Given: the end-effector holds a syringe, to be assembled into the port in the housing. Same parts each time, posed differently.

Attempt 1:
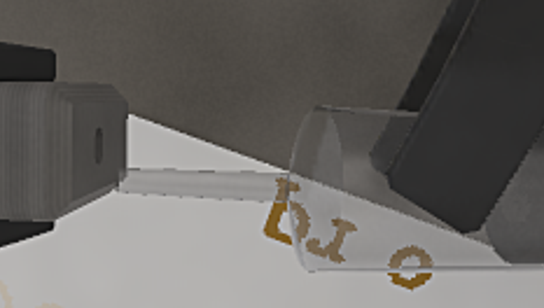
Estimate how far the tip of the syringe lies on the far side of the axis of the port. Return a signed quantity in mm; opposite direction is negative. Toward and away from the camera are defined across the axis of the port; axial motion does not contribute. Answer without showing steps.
+0.4
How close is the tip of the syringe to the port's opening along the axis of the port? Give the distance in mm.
2.3 mm

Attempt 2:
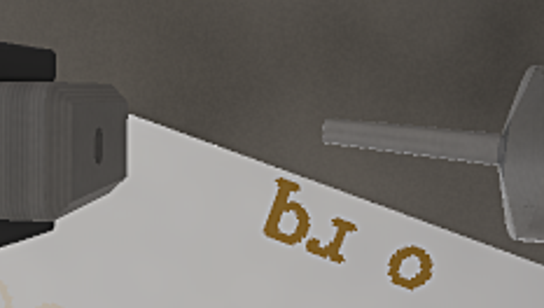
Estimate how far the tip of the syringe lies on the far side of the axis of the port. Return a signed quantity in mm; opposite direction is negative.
+2.4
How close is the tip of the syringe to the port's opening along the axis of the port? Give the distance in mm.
26.5 mm

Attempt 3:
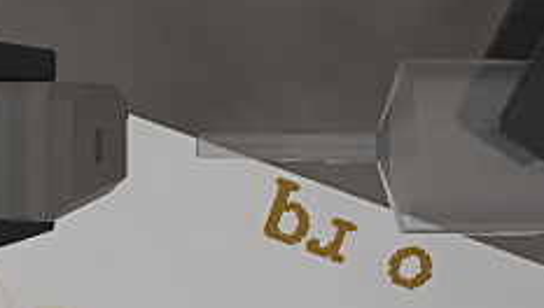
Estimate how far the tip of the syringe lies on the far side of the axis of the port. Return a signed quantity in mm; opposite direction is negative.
+2.1
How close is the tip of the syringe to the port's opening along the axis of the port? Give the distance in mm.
11.5 mm

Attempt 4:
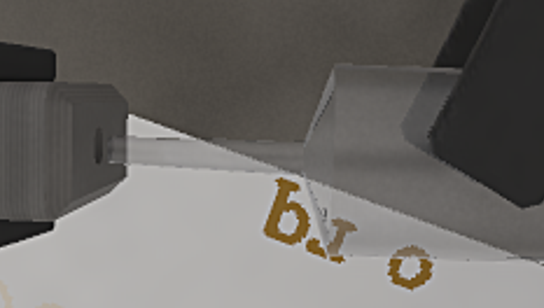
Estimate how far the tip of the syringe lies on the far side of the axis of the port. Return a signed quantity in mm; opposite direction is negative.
-5.8
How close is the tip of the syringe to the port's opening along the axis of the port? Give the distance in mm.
2.7 mm

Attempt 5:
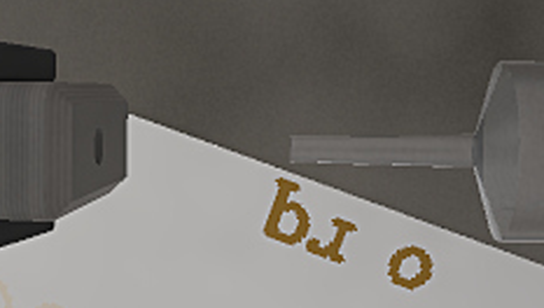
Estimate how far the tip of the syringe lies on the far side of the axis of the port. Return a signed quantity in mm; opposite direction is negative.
0.0
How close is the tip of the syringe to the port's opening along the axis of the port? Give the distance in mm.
22.7 mm

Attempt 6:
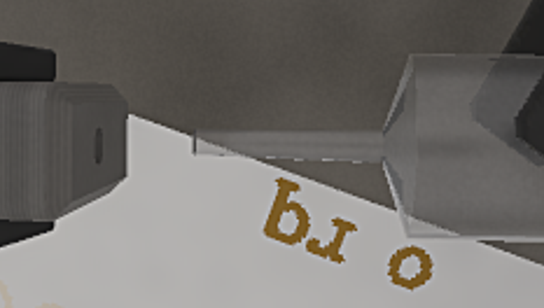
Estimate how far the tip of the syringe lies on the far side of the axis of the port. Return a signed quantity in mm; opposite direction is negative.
-1.6
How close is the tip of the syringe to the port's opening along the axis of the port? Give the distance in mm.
11.6 mm

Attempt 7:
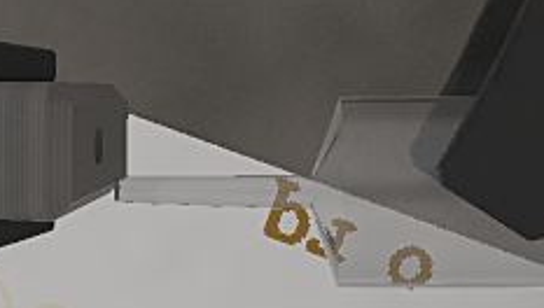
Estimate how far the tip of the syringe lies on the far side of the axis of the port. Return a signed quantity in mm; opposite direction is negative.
-5.9
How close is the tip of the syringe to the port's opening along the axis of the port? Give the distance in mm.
3.6 mm
